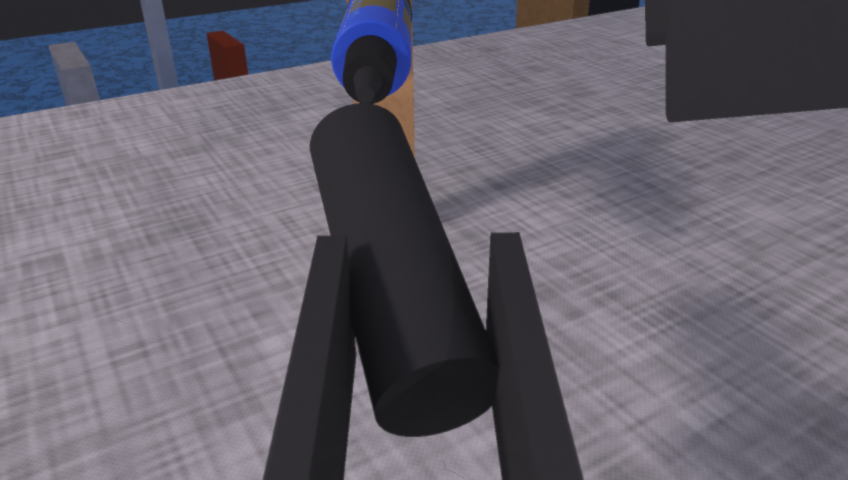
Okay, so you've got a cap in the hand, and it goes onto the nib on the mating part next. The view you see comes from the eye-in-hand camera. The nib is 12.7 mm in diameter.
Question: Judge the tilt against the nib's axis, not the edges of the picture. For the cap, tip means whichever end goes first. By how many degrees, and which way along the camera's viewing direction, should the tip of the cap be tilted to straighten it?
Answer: 11° away from the camera
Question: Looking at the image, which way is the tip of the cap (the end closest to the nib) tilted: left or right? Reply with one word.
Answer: left
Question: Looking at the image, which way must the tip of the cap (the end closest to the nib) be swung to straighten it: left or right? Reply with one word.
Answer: right
